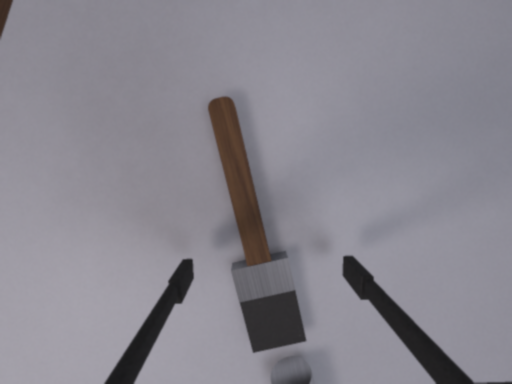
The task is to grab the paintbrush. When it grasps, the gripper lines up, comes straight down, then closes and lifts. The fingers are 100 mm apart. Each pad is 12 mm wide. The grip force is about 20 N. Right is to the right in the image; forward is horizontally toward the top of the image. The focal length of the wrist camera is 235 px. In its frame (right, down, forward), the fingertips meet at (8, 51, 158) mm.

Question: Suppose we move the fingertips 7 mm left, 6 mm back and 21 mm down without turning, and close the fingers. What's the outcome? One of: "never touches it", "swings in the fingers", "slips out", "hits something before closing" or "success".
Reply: success

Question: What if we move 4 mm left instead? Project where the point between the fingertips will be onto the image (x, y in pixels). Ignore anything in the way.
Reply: (262, 267)

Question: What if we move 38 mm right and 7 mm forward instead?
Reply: (324, 257)

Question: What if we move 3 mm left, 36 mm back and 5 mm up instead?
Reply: (264, 320)

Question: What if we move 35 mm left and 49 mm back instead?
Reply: (218, 333)

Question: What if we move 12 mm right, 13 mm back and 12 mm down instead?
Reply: (282, 275)
